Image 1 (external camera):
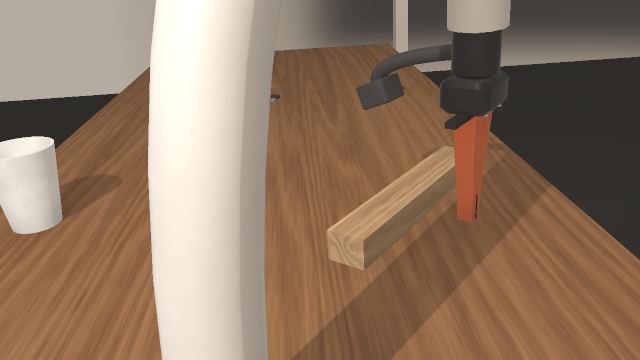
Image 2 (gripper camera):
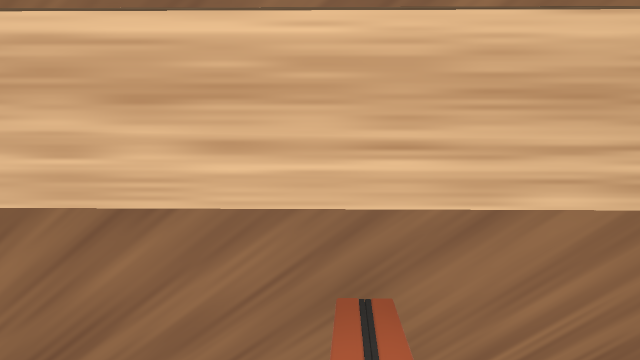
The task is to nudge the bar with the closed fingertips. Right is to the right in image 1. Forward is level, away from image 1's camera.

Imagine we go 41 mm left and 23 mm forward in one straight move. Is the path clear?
No
